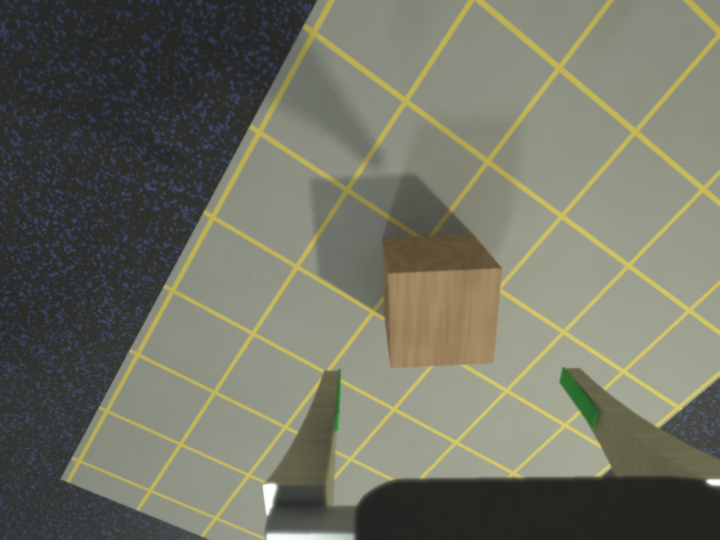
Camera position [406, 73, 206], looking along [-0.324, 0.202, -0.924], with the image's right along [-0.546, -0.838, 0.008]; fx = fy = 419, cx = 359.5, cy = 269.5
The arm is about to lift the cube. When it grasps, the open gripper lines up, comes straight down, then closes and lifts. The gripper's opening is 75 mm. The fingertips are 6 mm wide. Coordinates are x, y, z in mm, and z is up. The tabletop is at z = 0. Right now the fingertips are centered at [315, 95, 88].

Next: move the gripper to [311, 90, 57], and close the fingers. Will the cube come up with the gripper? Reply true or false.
false

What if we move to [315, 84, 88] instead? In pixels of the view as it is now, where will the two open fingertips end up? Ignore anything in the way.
[366, 362] and [588, 360]

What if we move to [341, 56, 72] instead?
[396, 242] and [617, 240]
